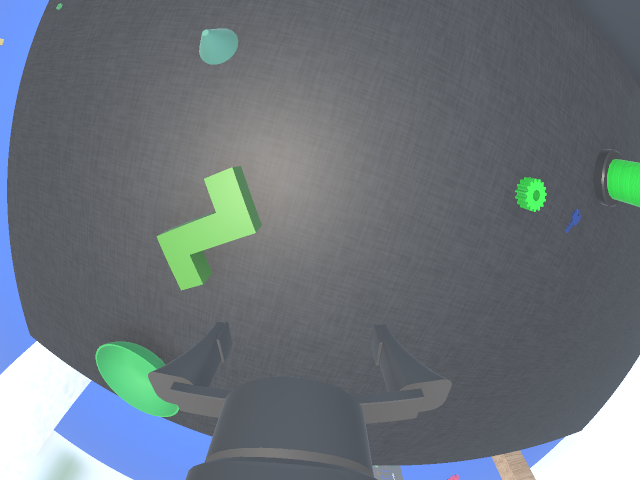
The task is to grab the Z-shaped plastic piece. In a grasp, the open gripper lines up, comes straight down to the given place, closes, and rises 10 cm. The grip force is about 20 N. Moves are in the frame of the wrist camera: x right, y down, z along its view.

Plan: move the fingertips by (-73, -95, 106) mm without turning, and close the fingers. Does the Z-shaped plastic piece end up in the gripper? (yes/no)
yes

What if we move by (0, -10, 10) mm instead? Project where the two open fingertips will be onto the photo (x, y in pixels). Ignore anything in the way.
(234, 313) and (369, 314)

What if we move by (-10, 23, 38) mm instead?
(235, 344) and (347, 347)

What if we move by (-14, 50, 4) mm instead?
(220, 395) and (345, 401)

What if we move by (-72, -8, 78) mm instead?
(184, 291) and (271, 295)

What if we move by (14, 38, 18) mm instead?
(262, 376) and (383, 375)

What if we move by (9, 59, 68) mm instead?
(269, 370) and (365, 370)

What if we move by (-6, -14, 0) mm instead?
(219, 309) and (362, 312)

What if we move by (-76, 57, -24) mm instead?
(127, 406) and (241, 432)
